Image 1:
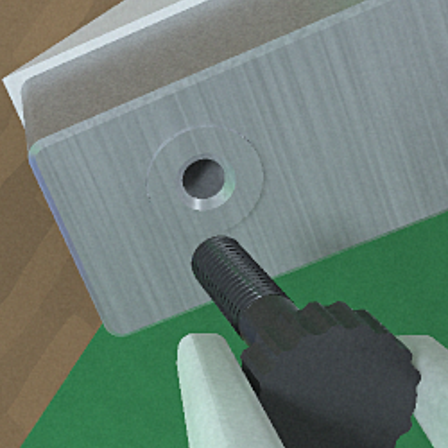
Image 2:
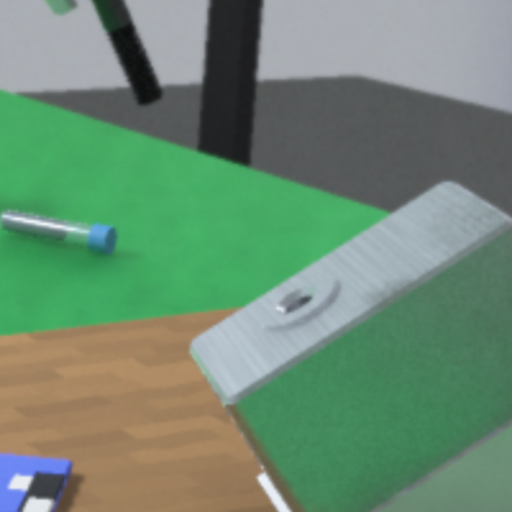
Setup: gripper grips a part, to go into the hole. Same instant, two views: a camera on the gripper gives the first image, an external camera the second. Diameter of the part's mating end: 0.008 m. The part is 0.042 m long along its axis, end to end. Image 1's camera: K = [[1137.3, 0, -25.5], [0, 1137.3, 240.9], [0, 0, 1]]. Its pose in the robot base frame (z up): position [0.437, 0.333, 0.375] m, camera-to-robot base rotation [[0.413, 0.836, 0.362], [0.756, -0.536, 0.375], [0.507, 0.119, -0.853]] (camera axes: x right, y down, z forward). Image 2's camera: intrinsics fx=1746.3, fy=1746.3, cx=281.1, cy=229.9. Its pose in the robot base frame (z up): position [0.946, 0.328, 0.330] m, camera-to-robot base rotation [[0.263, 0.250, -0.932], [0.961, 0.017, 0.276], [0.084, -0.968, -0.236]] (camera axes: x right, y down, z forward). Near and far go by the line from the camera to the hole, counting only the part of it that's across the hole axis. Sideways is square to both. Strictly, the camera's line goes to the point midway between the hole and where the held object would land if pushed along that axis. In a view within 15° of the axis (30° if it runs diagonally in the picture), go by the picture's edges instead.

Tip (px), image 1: (216, 260)
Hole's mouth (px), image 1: (205, 182)
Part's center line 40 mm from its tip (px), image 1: (329, 394)
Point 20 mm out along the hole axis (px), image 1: (225, 221)
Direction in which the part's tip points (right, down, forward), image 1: [-0.11, -0.35, 0.93]
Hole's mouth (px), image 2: (295, 300)
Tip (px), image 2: (151, 100)
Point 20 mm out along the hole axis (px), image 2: (259, 238)
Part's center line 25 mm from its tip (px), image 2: (112, 11)
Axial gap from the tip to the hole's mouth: 62.1 mm
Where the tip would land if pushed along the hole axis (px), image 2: (265, 294)
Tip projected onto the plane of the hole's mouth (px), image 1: (155, 127)

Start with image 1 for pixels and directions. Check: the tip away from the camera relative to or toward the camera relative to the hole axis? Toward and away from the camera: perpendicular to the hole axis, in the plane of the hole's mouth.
Toward

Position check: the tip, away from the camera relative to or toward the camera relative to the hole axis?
Toward

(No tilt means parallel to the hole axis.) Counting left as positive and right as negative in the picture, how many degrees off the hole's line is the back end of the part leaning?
-7.2°

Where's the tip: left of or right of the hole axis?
Left

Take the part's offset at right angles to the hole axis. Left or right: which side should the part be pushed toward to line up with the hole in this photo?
right
